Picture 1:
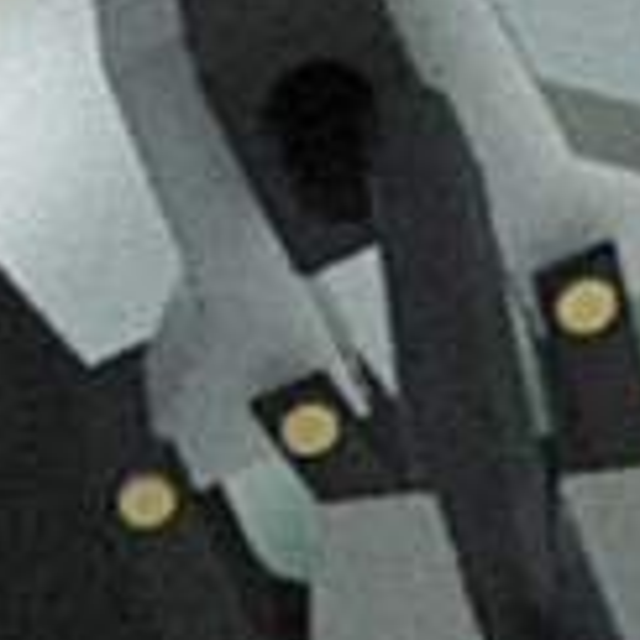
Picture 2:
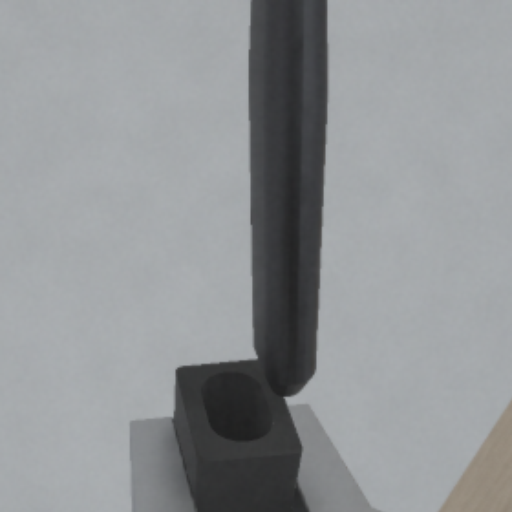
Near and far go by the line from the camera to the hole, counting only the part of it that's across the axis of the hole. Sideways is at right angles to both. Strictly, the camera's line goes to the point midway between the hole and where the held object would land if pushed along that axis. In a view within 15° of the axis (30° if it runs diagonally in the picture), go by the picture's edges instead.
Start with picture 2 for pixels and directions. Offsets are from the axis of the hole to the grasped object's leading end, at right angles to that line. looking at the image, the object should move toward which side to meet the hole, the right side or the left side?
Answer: the left side

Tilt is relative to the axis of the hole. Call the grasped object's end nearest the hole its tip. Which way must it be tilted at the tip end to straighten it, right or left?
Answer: left

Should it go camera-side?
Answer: Yes.
